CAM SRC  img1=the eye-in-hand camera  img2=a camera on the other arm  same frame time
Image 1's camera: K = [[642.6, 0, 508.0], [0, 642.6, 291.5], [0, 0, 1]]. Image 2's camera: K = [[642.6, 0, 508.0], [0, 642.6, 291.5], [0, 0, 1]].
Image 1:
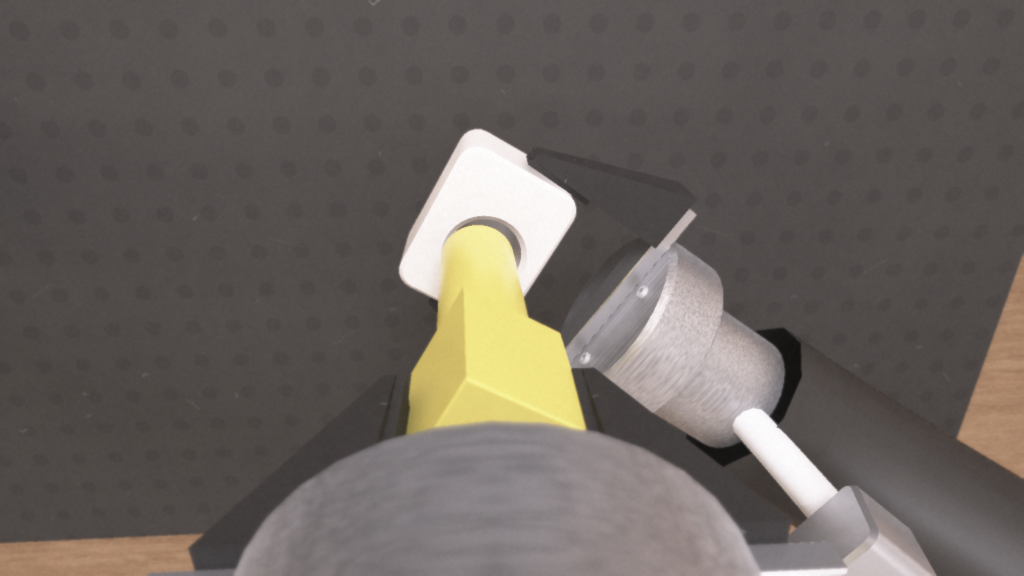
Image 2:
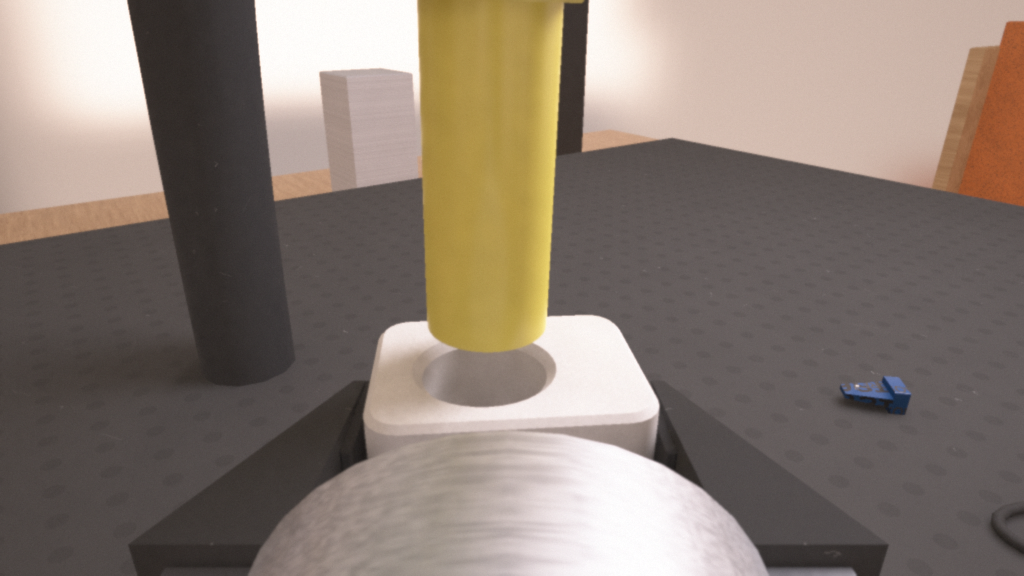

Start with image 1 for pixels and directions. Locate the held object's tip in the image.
(477, 260)
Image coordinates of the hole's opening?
(484, 256)
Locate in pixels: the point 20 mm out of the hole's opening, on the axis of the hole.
(484, 279)
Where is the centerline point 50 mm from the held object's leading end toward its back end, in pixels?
(483, 329)
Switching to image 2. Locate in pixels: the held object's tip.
(486, 322)
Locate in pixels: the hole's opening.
(484, 366)
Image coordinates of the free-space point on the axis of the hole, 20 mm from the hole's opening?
(483, 280)
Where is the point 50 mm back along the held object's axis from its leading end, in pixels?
(489, 76)
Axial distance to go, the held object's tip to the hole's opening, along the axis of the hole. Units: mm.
8.9 mm
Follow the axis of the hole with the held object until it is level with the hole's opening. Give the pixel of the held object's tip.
(487, 359)
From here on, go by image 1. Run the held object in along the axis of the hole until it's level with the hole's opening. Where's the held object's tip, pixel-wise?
(477, 250)
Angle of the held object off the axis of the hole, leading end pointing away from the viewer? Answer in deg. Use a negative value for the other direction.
0
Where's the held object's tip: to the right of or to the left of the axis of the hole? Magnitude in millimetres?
left, 2.4 mm
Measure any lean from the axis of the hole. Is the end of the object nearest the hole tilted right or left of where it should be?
left
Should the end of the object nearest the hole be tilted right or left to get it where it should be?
right
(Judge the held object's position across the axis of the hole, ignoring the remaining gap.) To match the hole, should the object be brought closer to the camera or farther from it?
Farther
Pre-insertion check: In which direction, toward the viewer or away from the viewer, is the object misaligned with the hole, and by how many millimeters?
Toward the viewer, 2.4 mm
